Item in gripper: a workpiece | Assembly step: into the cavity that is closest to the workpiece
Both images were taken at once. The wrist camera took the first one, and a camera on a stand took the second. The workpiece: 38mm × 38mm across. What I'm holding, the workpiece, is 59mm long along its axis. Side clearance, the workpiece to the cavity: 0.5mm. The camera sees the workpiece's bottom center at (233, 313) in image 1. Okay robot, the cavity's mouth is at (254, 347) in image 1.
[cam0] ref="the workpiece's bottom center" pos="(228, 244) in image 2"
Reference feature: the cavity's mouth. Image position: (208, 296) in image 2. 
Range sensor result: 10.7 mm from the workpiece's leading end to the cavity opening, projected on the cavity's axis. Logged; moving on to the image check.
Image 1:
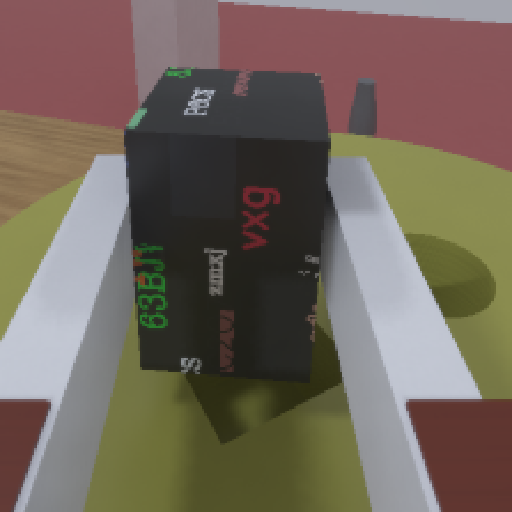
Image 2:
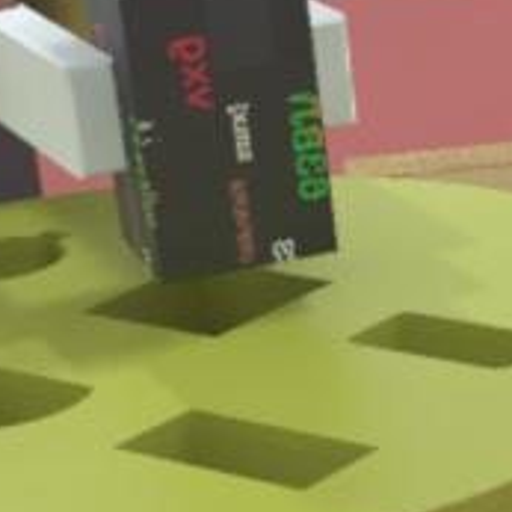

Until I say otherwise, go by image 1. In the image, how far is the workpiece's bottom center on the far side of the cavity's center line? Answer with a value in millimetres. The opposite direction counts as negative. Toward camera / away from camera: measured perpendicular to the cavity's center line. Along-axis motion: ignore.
1
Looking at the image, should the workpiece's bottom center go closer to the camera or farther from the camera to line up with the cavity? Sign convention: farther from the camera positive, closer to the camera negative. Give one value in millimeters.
-1
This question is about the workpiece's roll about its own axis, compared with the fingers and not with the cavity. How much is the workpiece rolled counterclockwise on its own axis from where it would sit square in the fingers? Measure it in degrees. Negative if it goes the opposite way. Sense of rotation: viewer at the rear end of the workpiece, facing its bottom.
-6
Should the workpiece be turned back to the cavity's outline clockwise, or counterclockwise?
counterclockwise
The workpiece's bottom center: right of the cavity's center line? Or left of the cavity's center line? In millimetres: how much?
Left, 6 mm
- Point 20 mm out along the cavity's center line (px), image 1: (255, 287)
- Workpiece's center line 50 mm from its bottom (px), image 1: (235, 137)
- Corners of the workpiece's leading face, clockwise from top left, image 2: (121, 237), (289, 206), (338, 251), (161, 285)
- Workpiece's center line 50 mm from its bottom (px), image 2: (195, 11)
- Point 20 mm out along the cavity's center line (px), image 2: (196, 206)
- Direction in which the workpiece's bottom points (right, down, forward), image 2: [0.08, 0.90, 0.43]
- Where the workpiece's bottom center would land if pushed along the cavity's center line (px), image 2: (234, 292)
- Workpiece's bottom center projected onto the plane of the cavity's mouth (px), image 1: (233, 345)
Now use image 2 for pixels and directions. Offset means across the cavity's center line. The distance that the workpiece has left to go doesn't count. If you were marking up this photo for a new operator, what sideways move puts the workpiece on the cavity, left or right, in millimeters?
Left, 6 mm
